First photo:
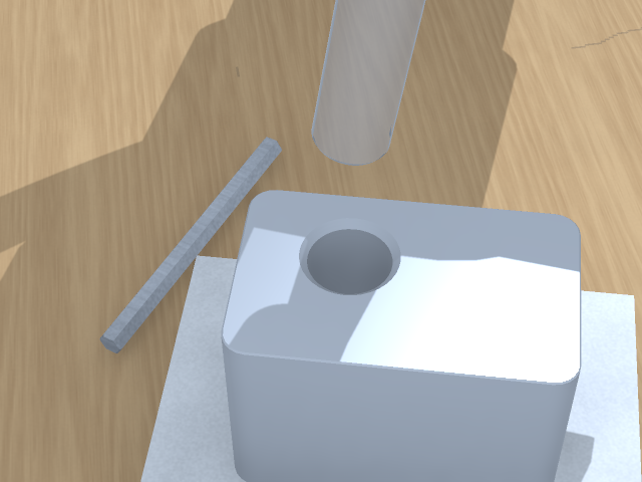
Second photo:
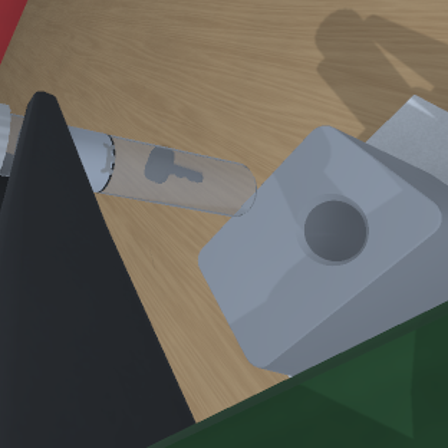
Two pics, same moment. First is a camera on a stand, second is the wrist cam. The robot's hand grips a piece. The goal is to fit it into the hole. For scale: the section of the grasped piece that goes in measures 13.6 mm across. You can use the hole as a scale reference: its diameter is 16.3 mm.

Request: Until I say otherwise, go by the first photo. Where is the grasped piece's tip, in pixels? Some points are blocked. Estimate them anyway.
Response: (350, 140)
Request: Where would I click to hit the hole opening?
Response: (349, 255)
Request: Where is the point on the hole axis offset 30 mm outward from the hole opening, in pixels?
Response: (351, 141)
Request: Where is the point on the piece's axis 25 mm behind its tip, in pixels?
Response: (375, 24)
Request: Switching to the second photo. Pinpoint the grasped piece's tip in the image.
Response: (237, 190)
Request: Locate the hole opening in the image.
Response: (329, 228)
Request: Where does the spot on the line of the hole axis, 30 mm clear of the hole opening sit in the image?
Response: (244, 195)
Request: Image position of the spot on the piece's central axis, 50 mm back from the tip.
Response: (52, 153)
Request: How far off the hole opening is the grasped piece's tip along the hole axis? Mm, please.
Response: 31.6 mm
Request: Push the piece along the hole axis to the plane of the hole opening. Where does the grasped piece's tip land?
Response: (326, 224)
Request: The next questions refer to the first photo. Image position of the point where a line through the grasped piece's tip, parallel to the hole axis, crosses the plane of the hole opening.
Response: (348, 261)
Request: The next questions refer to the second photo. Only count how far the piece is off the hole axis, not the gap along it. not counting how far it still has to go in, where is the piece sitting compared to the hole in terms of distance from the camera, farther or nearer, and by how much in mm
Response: farther, 1.1 mm
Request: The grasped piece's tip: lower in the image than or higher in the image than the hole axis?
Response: Higher
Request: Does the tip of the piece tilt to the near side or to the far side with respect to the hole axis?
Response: Near side
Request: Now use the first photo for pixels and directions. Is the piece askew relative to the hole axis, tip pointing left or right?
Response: Left
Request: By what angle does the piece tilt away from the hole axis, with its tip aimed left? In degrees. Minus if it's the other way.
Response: 9
